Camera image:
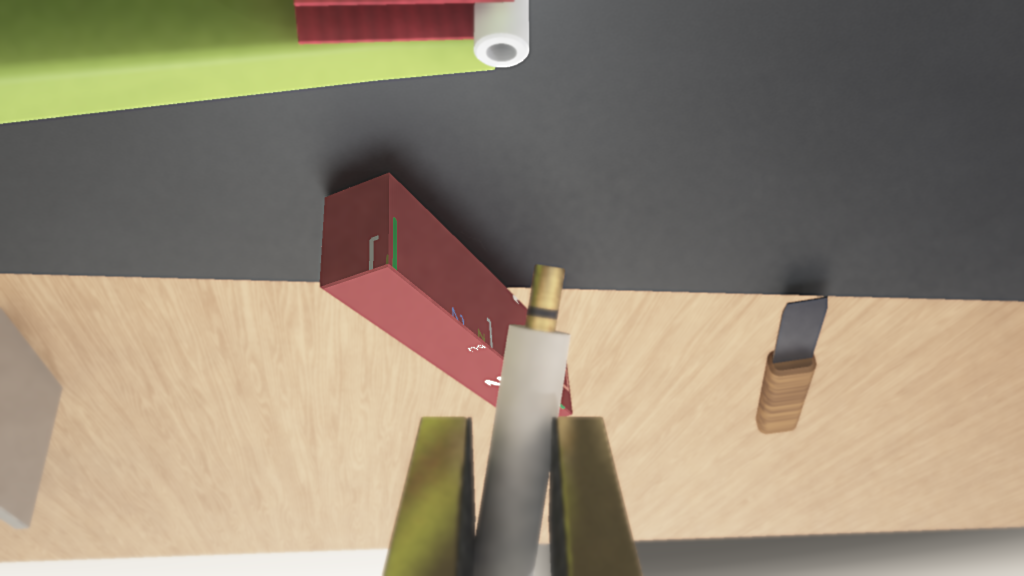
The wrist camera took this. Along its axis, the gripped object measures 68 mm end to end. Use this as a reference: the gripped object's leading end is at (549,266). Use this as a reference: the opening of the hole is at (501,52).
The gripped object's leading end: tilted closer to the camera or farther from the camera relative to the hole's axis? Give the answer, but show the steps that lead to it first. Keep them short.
If it were straight, the gripped object would be seen about 70° from end-on
It's seen about 89° from end-on
Its rear end leans 89 - 70 = 19° farther from the camera, so its leading end points closer to the camera
Answer: Closer
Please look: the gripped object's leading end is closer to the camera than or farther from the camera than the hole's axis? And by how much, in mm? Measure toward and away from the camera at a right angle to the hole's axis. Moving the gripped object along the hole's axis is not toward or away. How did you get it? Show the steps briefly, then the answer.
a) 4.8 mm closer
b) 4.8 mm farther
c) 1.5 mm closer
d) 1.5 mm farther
Leading end at (549,266), hole at (501,52)
Gap along the axis ≈ 29.8 mm
Pushed straight in, it lands at (546,72)
Its miss has a component of 20.1 px farther from the camera
Scale that way ≈ 4.15 px/mm
Offset = 20.1 / 4.15 = 4.8 mm
Answer: b
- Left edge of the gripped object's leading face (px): (534,264)
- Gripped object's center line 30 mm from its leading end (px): (514,489)
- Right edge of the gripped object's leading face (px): (565,269)
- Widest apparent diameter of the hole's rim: 32 px
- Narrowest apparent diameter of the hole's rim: 19 px
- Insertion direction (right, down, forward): [0.00, -0.95, 0.31]
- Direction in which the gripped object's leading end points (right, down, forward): [0.15, -0.99, -0.02]
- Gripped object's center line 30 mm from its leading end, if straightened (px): (553,501)
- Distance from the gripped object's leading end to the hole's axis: 8.0 mm
